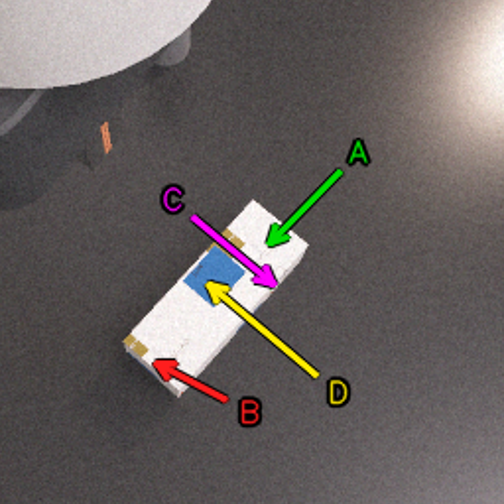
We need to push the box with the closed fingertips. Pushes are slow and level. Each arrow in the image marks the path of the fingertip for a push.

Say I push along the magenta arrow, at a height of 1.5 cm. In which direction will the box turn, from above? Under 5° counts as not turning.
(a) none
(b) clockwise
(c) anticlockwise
b
